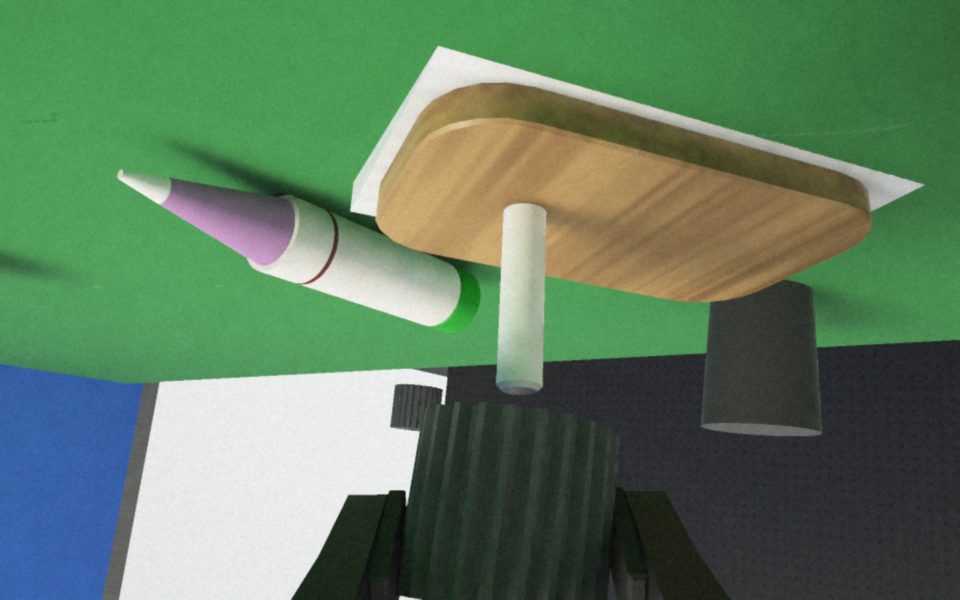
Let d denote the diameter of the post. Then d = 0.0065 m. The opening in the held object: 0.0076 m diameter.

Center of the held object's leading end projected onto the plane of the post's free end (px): (521, 390)
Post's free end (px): (519, 390)
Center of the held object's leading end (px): (520, 428)
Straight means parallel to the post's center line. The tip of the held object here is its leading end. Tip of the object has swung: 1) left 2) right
2
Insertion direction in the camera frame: [0.05, -0.94, 0.34]
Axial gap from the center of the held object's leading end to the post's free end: 5 mm
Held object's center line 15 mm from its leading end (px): (506, 539)
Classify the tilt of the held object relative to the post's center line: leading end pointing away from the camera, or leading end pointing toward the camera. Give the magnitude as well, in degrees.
1° away
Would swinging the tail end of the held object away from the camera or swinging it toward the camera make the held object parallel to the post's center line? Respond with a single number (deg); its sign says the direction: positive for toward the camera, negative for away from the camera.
-1
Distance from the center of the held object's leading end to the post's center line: 0 mm
